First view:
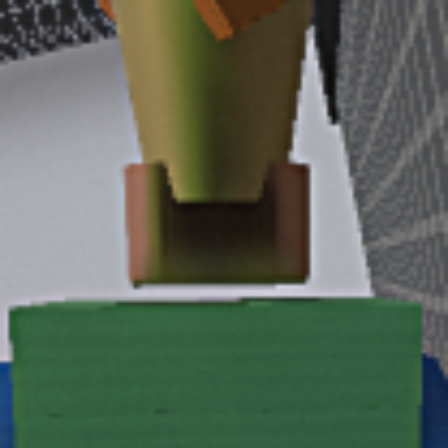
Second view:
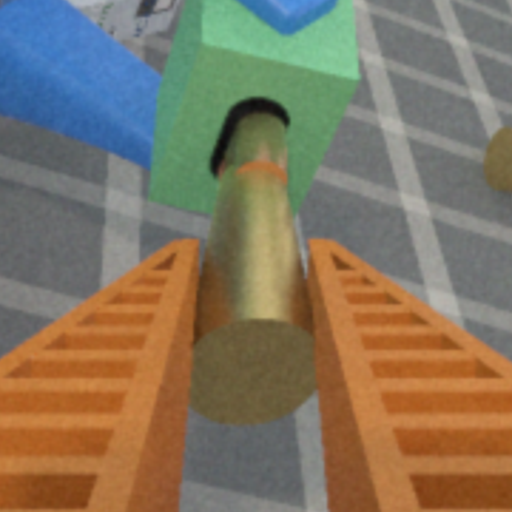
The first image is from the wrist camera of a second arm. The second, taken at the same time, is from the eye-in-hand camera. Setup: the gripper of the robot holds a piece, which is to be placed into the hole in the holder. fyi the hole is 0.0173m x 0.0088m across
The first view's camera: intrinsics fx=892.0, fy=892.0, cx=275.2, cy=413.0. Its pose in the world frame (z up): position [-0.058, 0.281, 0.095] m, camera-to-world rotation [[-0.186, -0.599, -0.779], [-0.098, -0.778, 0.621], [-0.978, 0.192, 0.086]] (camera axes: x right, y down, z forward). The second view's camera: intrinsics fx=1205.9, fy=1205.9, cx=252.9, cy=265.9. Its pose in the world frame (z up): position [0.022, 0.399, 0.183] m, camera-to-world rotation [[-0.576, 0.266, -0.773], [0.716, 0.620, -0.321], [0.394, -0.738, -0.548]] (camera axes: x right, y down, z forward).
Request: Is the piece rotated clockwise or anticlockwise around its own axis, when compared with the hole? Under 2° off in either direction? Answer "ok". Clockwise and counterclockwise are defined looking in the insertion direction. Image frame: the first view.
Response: ok

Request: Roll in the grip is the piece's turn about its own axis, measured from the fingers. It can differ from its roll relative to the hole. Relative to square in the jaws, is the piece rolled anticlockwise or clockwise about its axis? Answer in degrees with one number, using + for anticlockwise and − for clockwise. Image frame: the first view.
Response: -17

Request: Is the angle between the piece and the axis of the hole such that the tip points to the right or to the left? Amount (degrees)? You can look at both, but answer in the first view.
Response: 0°
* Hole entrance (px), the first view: (218, 301)
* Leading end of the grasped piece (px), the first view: (219, 285)
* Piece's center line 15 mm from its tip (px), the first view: (215, 100)
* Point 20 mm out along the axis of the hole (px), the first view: (212, 51)
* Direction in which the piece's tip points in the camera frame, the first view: [0.02, 0.99, 0.15]
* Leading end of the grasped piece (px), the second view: (251, 151)
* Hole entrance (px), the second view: (248, 143)
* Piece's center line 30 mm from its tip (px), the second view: (251, 322)
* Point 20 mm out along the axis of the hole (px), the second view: (247, 251)
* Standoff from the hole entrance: 1.3 mm
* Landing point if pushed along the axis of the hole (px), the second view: (251, 145)
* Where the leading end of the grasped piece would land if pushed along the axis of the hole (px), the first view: (220, 301)

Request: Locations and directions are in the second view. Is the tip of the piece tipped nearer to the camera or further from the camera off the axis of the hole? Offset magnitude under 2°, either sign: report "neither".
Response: neither
